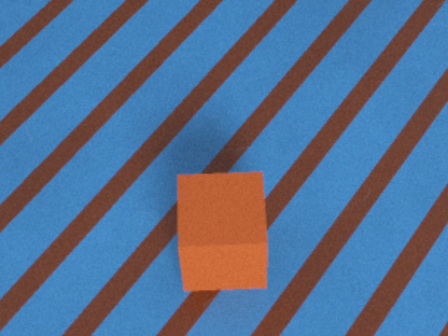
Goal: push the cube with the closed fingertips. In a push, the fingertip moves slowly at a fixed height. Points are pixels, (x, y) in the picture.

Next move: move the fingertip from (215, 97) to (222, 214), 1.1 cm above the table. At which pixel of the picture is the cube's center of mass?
(222, 232)

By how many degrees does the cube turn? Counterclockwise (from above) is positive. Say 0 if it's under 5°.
0
